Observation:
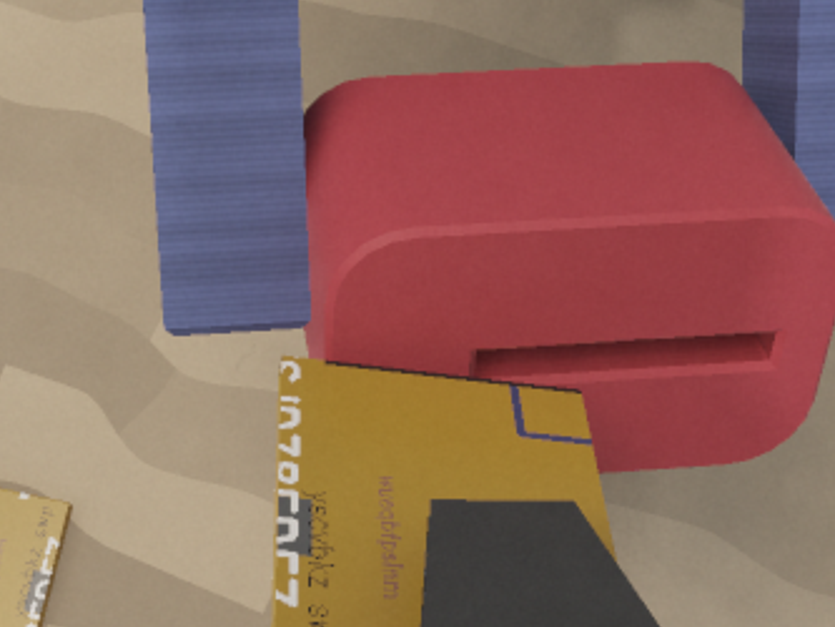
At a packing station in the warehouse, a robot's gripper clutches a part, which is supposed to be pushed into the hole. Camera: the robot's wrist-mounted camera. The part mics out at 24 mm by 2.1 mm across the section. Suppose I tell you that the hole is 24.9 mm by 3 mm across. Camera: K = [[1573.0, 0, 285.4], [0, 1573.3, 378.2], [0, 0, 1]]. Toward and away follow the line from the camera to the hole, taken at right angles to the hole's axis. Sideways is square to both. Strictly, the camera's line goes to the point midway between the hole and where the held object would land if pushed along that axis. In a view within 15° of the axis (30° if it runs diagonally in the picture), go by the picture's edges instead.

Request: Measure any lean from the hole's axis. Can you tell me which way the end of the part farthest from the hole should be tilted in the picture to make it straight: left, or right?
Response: Right

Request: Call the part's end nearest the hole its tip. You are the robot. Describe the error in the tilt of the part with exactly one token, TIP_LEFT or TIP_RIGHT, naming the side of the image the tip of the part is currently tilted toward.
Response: TIP_RIGHT

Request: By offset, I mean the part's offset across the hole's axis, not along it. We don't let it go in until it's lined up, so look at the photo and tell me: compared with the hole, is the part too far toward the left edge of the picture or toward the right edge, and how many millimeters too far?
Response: Toward the left edge, 15 mm

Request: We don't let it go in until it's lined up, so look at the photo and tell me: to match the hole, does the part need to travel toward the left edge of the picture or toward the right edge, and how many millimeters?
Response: Toward the right edge, 15 mm

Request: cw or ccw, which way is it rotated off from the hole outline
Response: cw

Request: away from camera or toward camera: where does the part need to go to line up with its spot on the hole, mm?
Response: away from camera, 6 mm
